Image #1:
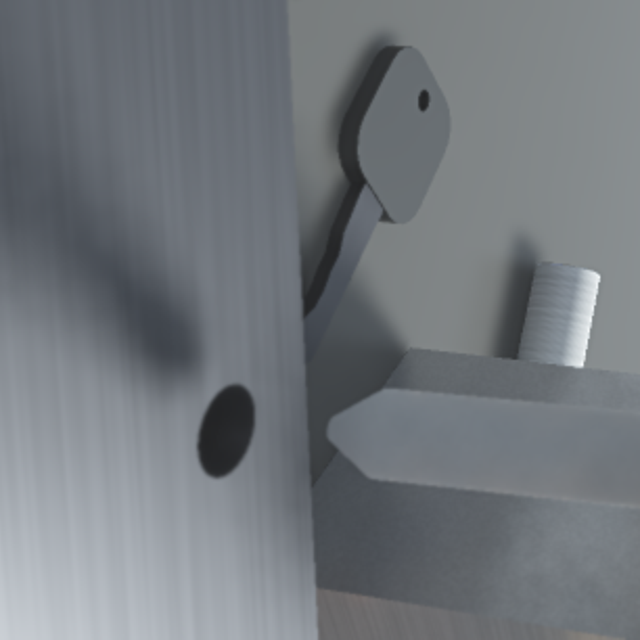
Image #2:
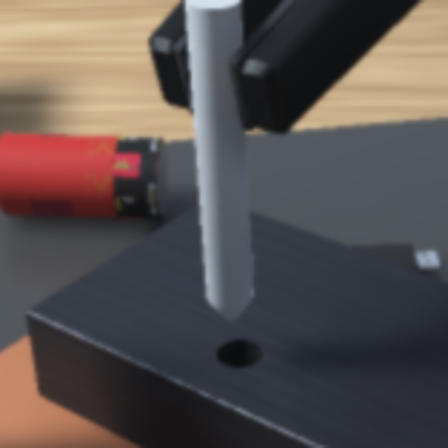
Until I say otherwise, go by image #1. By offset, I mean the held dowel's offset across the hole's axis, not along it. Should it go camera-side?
Yes.
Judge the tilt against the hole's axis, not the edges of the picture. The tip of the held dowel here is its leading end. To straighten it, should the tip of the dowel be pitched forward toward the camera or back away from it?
The tip should be pitched back away from the camera.
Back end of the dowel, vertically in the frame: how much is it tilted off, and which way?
2°, up
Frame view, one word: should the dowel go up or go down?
down
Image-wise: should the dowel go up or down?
Down
